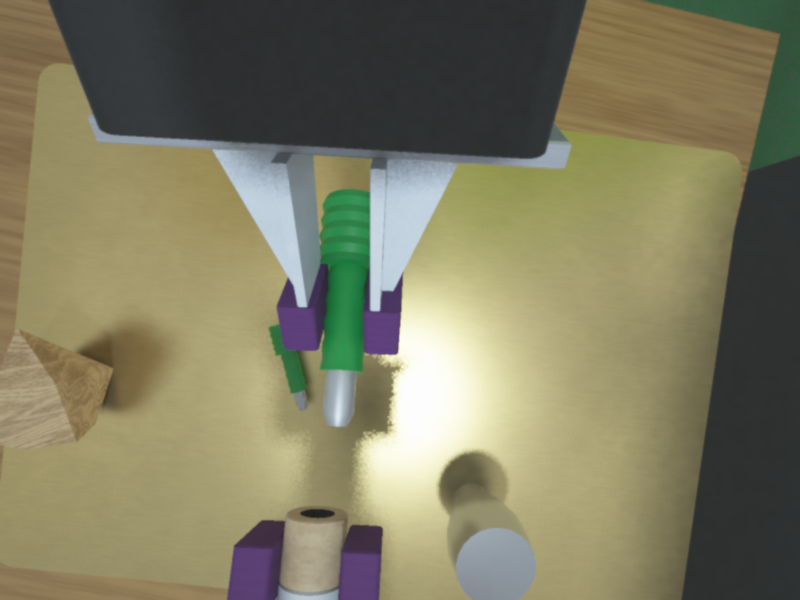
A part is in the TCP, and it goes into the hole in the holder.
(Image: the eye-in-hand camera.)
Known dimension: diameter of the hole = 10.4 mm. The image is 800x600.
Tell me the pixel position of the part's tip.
(337, 425)

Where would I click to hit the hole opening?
(317, 513)

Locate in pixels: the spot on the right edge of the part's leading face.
(347, 426)

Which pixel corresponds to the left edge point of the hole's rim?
(300, 513)

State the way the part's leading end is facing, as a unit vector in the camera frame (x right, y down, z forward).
[-0.05, 0.97, -0.23]

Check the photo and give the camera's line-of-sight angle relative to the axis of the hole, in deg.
76°

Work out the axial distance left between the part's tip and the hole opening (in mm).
25.8 mm

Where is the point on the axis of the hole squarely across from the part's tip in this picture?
(325, 423)

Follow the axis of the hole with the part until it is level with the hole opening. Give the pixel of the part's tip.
(329, 519)

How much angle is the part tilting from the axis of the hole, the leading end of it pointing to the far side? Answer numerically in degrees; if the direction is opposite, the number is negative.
0

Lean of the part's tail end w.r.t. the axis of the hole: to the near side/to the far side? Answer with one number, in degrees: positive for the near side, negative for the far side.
0

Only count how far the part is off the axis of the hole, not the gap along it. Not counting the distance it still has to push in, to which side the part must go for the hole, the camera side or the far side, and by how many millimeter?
To the far side, 6.7 mm.

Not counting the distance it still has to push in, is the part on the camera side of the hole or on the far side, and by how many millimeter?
On the camera side, 6.7 mm.

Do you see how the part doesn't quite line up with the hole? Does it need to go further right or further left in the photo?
It needs to go further left.

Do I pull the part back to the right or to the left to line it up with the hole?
left
